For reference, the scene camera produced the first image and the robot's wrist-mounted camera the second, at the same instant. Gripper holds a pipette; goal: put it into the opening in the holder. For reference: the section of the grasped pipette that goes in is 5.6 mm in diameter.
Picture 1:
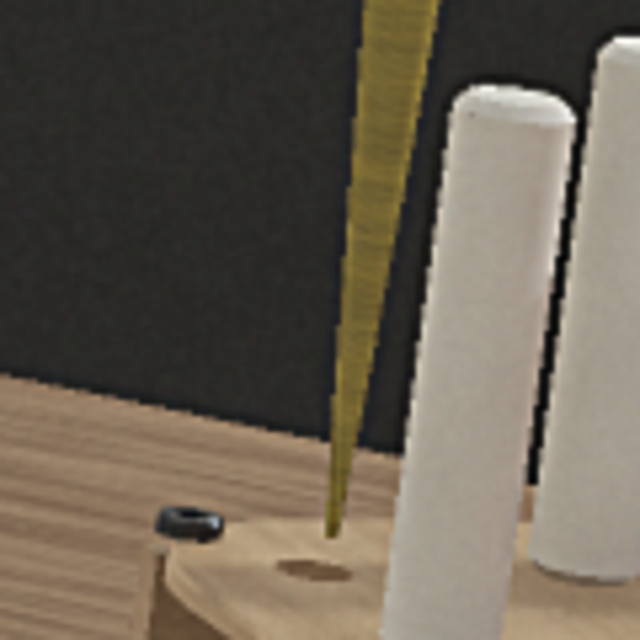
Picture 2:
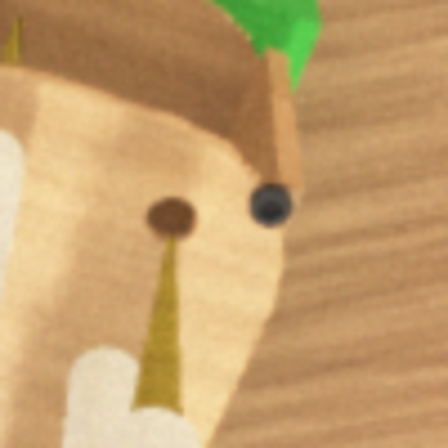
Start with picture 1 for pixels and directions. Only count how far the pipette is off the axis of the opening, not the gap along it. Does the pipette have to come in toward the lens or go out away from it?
in
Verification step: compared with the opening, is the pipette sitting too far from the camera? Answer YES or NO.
YES
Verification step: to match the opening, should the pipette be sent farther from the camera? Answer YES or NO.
NO
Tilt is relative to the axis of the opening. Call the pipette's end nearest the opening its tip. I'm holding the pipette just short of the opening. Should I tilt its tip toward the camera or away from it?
Toward the camera.
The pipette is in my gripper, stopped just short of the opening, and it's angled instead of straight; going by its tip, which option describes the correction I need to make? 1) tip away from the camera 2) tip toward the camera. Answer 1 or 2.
2
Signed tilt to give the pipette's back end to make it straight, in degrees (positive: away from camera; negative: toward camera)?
+3°
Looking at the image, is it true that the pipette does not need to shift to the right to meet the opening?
Yes
